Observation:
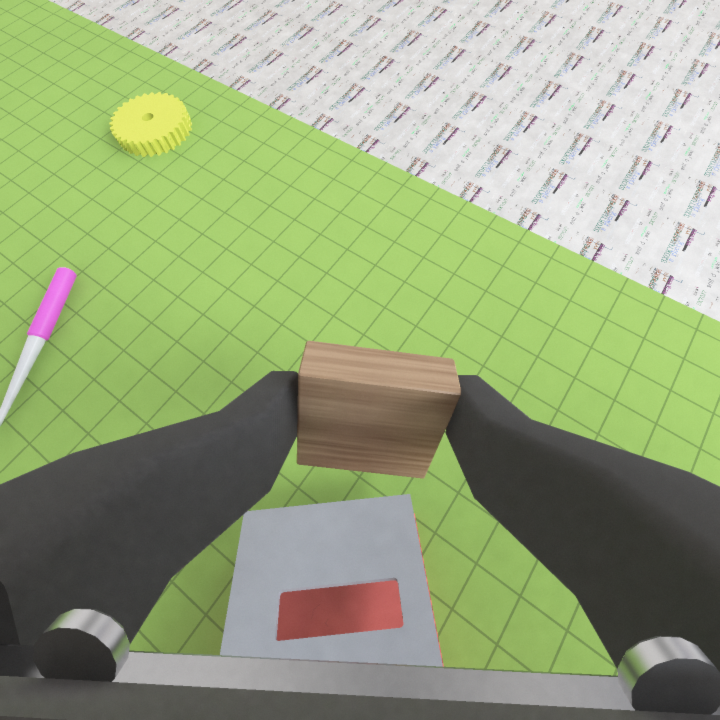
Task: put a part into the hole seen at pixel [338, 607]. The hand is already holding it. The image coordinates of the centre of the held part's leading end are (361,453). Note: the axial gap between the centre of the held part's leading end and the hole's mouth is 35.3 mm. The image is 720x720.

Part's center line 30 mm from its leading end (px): (378,379)
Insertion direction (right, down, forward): [0.07, 0.75, 0.65]
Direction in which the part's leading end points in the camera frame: [-0.12, 0.74, 0.66]
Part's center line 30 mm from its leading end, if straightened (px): (353,378)
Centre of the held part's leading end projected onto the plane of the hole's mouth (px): (369,513)
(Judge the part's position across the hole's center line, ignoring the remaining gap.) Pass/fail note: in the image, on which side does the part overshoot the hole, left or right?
Right
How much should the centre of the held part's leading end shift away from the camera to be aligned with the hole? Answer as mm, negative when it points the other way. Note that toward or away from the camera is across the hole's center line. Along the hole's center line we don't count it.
-25.6
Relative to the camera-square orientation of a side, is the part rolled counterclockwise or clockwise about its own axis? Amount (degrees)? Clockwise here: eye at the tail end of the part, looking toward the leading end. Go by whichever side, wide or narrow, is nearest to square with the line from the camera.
Counterclockwise, 8 degrees
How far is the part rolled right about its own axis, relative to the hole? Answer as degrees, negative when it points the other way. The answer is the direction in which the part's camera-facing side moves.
-7
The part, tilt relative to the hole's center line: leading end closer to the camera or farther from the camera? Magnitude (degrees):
Farther, 3 degrees
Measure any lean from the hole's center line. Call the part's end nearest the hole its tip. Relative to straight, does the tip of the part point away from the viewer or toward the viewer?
away
